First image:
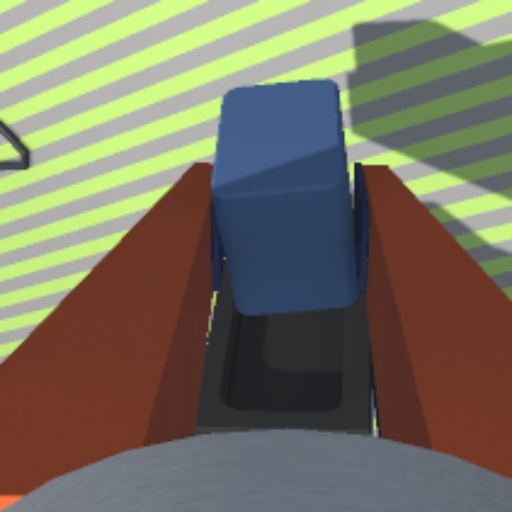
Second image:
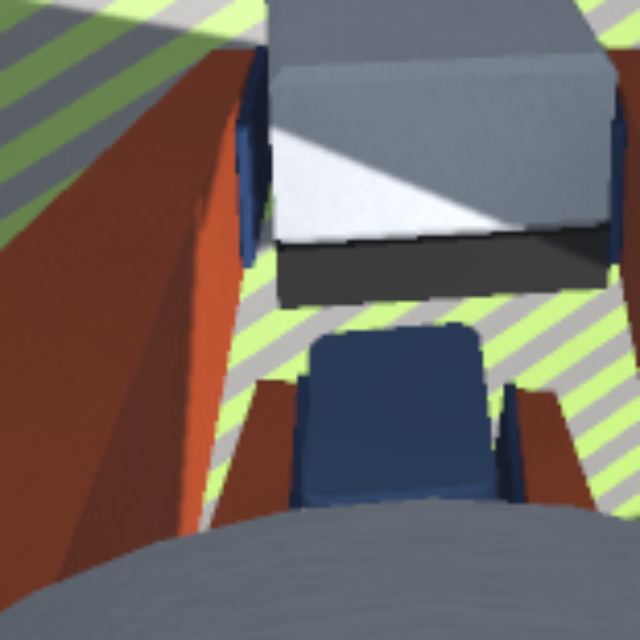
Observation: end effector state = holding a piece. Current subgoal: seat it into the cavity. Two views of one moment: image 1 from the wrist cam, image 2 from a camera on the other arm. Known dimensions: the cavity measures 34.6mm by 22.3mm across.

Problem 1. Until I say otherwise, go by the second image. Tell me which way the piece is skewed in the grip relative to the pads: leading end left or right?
left
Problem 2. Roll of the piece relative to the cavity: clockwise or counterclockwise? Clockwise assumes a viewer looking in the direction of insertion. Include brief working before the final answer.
Across its leading end, its midline runs from (309, 410) to (482, 395)
Matched to the cavity, that would run from (309, 413) to (481, 392)
So it's rolled about 4° counterclockwise
Answer: counterclockwise
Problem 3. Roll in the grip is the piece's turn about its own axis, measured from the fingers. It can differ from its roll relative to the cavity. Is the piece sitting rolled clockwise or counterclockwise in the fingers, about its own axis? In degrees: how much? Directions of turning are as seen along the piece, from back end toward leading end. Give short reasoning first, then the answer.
Across its leading end, its midline runs from (309, 410) to (482, 395)
Square in the fingers, that would run from (309, 410) to (482, 395)
So it's rolled about 0°
Answer: 0 degrees
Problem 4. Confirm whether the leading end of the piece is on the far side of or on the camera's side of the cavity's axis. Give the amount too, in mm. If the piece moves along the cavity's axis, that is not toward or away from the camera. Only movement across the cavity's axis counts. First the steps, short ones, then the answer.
The second image: leading end at (396, 402), cavity at (422, 202)
The first image: leading end at (297, 249), cavity at (289, 336)
Let g be the gap along the axis, d the offset away from the second image's camera, and s the offset to the right in the second image
s ≈ -3.3 mm
In the second image it looks 23.3 mm out along the axis: 0.9 g - 0.44 d = 23.3
In the first image it looks 15.6 mm out along the axis: 0.68 g + 0.74 d + 0.05 s = 15.6
Solving: g = 25.1 mm, d = -1.7 mm
Answer: 1.7 mm to the camera's side
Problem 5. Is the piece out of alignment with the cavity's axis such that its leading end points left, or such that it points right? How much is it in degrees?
3 degrees left
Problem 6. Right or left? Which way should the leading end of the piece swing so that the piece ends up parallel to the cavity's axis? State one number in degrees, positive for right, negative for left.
+3
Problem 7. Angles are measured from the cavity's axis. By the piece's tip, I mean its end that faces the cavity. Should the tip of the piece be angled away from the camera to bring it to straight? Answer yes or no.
yes
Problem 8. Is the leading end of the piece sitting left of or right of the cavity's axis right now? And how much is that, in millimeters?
3.3 mm left
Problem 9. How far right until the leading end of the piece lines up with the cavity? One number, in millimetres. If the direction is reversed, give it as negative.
+3.3
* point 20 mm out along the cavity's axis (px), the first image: (281, 264)
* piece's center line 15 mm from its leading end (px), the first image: (287, 185)
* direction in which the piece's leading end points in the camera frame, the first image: [0.12, 0.83, 0.55]
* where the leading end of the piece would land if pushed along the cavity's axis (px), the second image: (393, 209)
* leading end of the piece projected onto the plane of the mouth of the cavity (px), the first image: (305, 341)
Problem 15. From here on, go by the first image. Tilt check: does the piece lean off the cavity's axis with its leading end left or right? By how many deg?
3 degrees right
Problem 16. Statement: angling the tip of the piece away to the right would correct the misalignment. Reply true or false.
false
